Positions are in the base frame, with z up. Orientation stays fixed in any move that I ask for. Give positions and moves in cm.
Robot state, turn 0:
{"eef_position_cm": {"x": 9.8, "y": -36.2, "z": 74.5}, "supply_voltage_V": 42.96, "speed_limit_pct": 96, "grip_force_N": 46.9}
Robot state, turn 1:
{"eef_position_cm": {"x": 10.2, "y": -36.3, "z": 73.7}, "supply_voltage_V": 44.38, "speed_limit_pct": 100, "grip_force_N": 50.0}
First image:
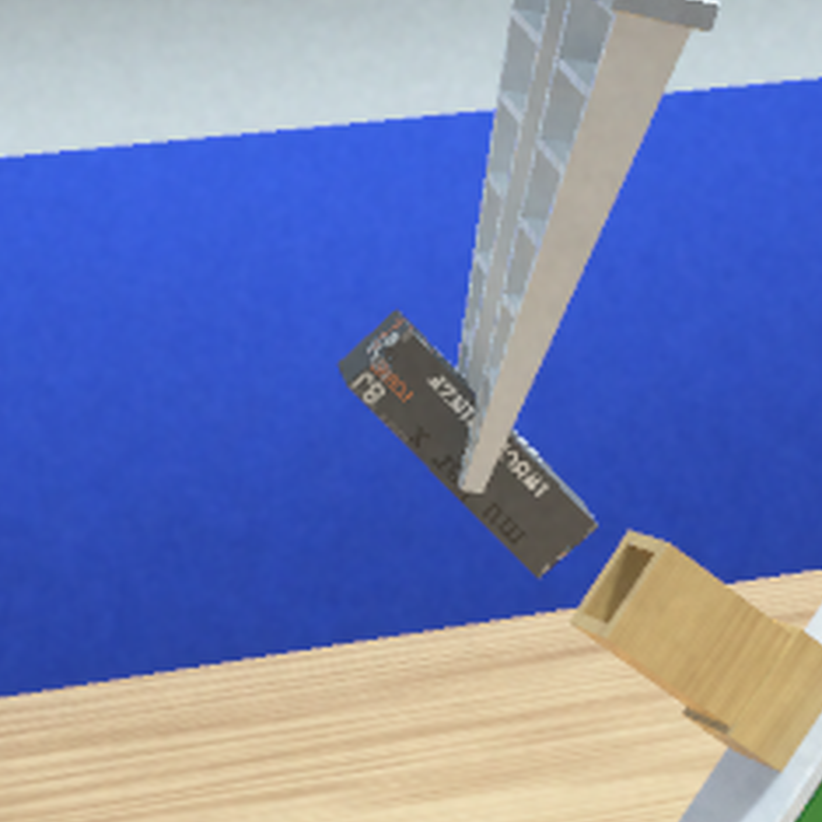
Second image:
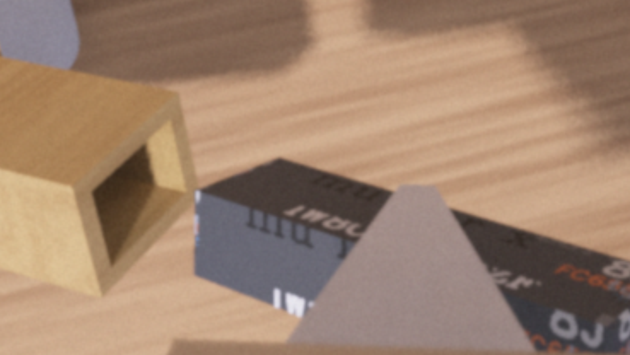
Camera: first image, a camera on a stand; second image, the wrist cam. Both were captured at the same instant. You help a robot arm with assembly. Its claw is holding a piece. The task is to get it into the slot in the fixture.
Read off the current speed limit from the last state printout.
100%

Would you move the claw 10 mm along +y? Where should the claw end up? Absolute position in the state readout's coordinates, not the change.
{"x": 10.2, "y": -35.3, "z": 73.7}
